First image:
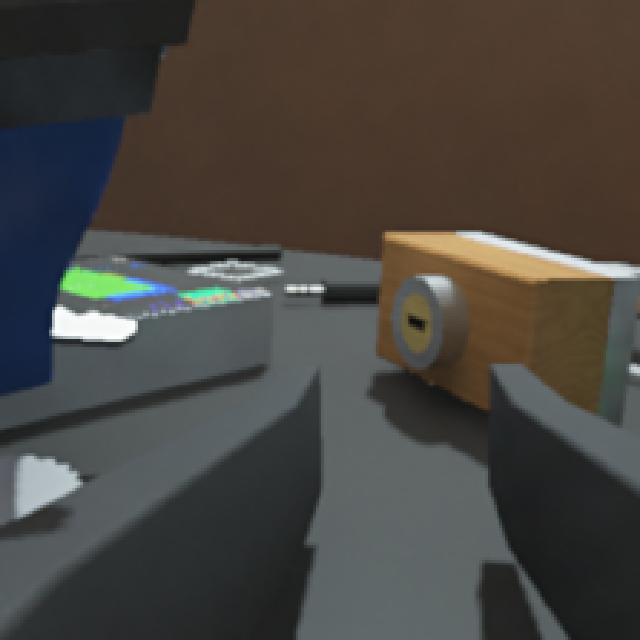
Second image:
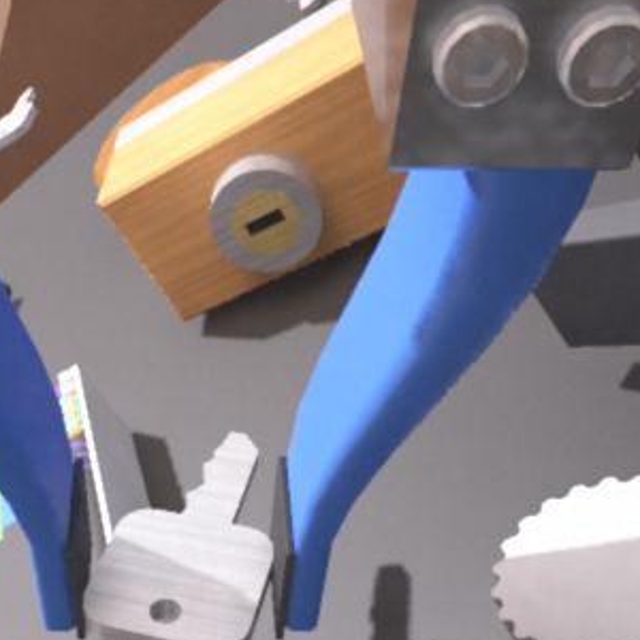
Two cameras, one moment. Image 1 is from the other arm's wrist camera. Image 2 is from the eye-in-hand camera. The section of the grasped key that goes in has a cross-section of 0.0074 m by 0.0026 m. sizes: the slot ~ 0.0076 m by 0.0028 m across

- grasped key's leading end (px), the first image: (133,330)
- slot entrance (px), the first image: (416,322)
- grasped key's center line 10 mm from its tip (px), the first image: (81,327)
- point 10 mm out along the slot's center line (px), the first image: (378,325)
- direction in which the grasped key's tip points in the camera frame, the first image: [0.88, 0.04, 0.47]
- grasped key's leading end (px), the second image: (237,440)
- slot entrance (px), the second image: (265,222)
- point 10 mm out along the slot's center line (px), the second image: (261,252)
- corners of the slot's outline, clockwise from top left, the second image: (243,225), (279,207), (286,219), (251,237)
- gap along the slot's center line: 65.6 mm
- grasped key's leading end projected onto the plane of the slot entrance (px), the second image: (269,200)
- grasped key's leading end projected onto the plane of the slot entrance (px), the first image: (424,310)
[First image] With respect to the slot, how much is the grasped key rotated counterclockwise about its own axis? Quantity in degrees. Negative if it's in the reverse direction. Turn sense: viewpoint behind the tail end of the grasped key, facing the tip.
-31.5
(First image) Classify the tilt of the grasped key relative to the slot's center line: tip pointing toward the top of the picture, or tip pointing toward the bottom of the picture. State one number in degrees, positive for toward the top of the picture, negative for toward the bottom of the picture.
-8.7
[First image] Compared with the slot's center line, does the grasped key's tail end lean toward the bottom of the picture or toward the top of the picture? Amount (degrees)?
up, 8.7°
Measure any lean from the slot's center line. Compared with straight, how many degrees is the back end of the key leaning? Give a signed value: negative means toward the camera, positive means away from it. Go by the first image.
+4.4°
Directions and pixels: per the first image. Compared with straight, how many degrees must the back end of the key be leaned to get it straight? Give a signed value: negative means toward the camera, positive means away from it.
-4.4°
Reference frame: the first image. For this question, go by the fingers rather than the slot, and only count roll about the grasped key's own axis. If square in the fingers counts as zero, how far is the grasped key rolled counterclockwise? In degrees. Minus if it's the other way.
0.9
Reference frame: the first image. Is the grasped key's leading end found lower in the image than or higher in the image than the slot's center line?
higher
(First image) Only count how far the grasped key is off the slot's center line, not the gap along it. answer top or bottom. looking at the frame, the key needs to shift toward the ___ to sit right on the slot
bottom
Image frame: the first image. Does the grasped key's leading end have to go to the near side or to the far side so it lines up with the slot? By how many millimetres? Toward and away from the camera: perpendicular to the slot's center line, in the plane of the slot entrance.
far side, 3.7 mm
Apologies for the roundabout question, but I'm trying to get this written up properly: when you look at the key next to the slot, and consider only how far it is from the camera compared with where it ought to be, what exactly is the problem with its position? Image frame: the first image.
It's too close to the camera
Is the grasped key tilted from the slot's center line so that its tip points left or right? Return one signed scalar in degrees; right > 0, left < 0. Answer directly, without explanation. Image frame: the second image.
9.5
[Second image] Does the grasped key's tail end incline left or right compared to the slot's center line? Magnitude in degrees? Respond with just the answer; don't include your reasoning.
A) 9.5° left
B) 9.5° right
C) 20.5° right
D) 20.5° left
A
